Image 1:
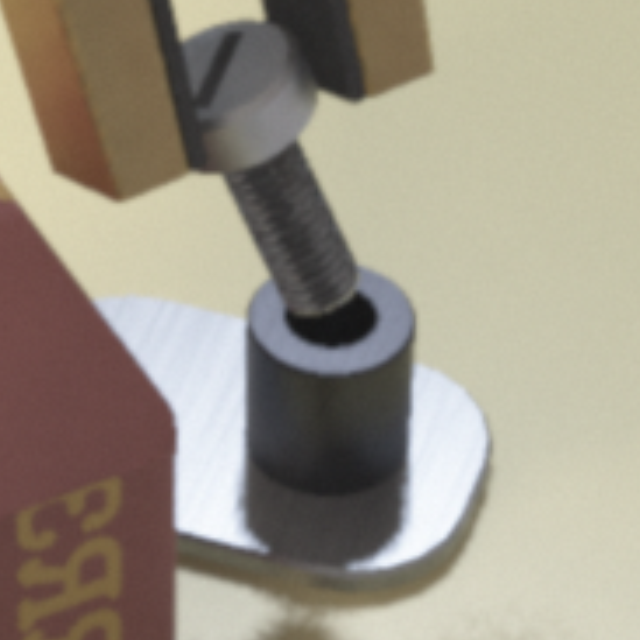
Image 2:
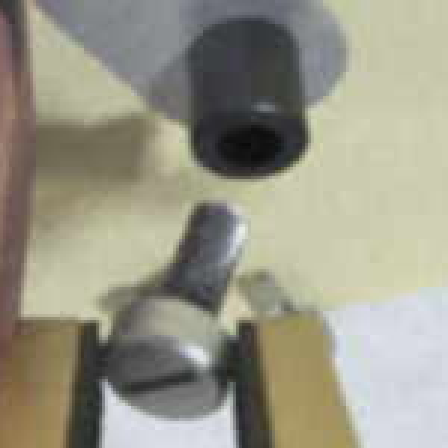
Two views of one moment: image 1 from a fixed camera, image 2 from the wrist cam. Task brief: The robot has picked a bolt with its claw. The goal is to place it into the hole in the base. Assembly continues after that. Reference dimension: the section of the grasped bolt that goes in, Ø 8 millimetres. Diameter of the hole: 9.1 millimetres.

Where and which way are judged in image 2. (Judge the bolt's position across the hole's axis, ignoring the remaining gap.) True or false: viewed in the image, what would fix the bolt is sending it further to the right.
True
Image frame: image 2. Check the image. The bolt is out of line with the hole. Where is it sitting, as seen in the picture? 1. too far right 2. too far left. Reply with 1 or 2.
2
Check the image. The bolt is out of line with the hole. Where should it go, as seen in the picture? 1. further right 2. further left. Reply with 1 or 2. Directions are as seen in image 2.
1
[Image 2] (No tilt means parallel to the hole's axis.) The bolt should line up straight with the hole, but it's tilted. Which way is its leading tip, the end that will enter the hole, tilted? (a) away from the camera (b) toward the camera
a
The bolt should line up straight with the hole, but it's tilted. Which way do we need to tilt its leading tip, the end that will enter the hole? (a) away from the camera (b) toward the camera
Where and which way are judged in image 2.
b
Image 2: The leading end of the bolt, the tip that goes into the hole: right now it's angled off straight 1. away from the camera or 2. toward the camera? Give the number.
1
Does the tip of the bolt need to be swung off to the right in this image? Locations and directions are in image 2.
No.
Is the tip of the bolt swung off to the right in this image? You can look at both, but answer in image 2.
Yes.
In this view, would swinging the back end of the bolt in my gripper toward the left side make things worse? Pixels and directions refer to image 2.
Yes
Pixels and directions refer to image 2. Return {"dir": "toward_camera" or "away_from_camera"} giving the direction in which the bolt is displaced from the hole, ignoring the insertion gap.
{"dir": "away_from_camera"}
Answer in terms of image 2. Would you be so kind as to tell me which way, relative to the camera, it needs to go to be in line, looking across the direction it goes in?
Toward the camera
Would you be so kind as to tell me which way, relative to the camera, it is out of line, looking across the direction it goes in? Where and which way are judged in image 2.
Away from the camera
